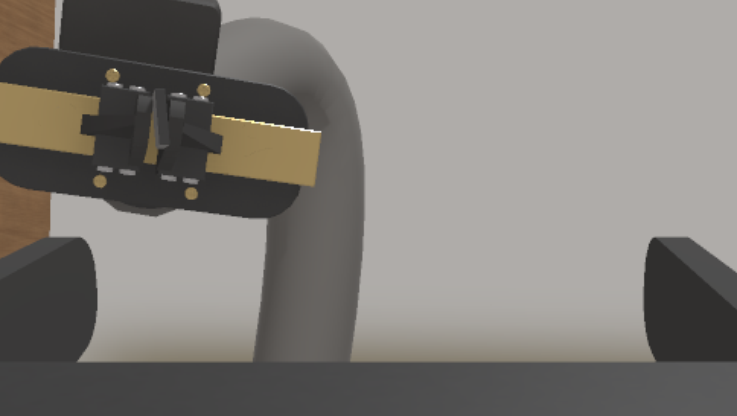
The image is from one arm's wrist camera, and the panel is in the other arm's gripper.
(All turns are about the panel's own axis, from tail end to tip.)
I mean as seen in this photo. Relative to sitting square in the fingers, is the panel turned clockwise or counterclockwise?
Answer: Counterclockwise
